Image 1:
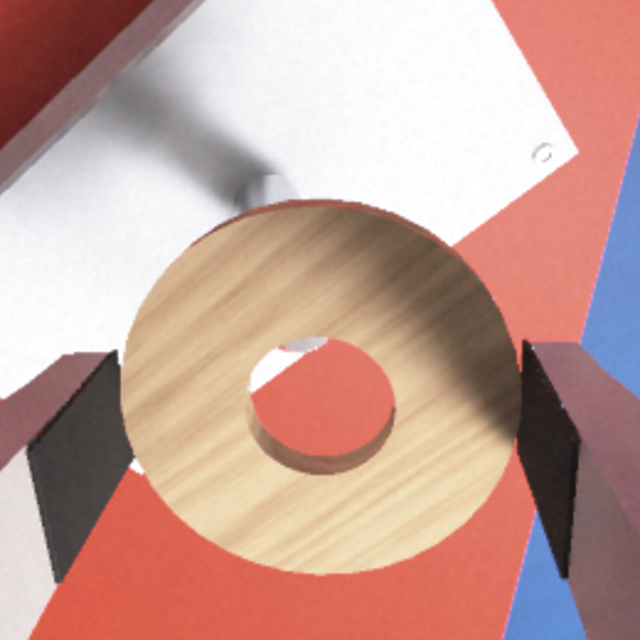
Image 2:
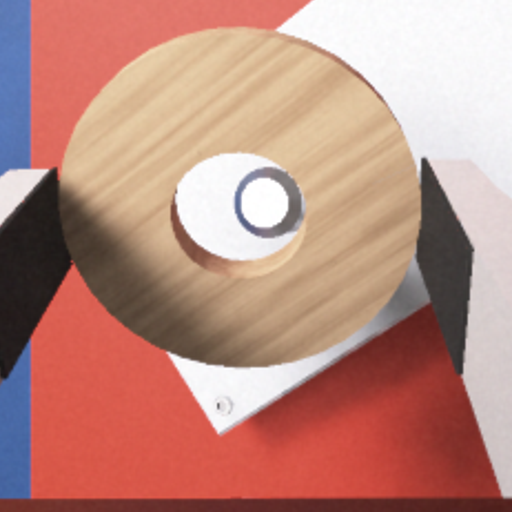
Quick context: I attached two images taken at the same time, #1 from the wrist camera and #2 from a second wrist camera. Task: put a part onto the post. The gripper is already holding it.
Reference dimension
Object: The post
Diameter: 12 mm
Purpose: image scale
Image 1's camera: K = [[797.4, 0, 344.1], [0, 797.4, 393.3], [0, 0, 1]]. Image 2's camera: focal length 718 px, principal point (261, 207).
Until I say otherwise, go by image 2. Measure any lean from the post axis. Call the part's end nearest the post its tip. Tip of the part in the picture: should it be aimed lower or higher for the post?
lower

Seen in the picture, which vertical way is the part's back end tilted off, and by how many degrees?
Down, 23°

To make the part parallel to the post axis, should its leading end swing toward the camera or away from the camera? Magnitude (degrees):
Toward, 12 degrees
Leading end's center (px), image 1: (322, 390)
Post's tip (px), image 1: (305, 331)
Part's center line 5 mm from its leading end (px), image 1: (320, 406)
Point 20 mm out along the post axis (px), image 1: (334, 430)
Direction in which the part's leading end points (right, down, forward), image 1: [0.03, -0.40, 0.92]
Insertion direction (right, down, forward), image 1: [-0.22, -0.69, 0.69]
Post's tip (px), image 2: (264, 203)
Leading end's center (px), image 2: (241, 202)
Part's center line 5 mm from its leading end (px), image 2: (239, 215)
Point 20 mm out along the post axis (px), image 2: (223, 207)
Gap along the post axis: 0.0121 m
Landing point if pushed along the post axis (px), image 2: (264, 199)
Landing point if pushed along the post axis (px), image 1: (305, 333)
